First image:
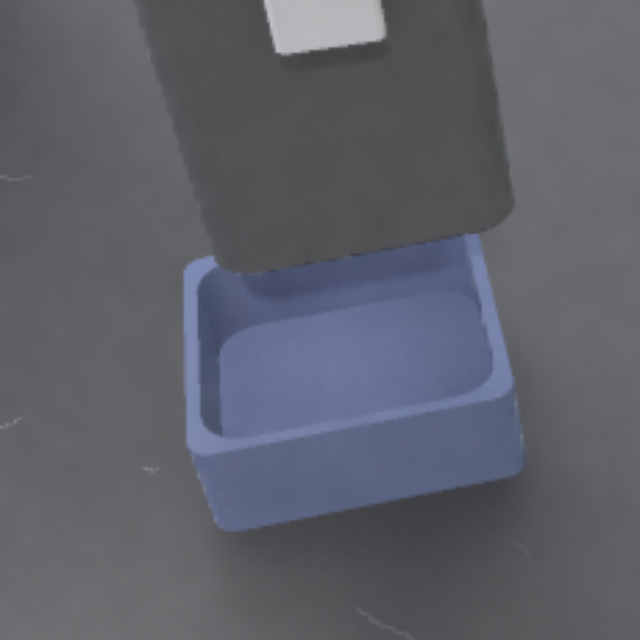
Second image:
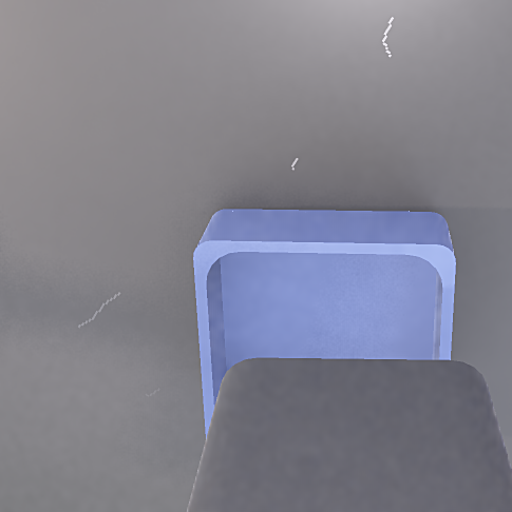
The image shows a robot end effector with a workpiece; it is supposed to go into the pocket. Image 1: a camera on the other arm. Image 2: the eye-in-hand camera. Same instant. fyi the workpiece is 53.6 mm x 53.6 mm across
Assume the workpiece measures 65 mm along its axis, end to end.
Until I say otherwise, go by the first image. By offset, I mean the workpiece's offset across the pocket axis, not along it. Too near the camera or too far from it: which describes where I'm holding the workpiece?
Too far from it.
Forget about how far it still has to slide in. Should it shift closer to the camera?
Yes
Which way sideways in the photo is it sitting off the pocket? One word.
right
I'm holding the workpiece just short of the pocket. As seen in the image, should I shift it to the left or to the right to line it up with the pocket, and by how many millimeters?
To the left, 9.7 mm
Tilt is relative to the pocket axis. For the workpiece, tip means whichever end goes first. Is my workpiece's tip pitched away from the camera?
No.
